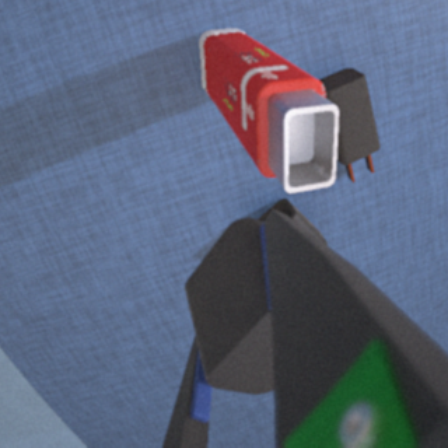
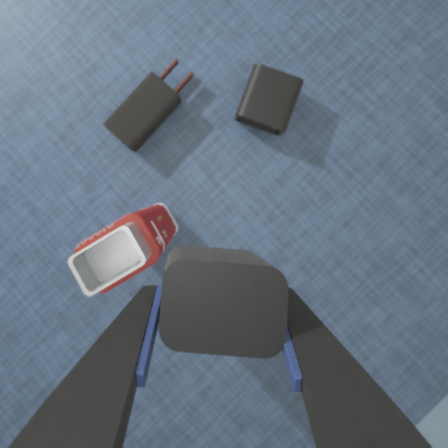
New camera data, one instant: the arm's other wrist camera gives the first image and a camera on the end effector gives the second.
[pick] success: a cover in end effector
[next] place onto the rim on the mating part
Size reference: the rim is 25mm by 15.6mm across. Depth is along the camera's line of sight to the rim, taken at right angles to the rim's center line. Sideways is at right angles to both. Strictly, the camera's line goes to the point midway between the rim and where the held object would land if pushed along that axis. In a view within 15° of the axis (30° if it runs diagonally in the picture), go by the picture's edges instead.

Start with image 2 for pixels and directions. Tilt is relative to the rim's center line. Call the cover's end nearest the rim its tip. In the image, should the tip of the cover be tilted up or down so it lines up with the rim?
up

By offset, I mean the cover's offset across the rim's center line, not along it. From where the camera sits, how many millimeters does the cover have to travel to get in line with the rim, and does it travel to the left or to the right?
37.3 mm, to the left

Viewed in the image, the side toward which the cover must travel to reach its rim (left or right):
Left

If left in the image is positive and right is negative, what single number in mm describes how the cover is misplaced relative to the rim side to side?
-37.3 mm

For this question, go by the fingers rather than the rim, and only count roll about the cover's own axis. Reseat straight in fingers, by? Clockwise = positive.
-4.8°

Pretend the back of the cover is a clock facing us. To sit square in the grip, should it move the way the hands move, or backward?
It should move backward, 4.8°.

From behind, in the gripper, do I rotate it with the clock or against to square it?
against

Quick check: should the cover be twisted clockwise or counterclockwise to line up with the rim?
counterclockwise

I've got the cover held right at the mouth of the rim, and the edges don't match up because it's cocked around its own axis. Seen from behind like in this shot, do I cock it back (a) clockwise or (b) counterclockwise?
b

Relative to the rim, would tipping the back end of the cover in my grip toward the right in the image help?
No

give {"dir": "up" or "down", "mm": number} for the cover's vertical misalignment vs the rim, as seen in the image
{"dir": "down", "mm": 5.0}

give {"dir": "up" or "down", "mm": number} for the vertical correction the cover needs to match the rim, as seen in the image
{"dir": "up", "mm": 5.0}
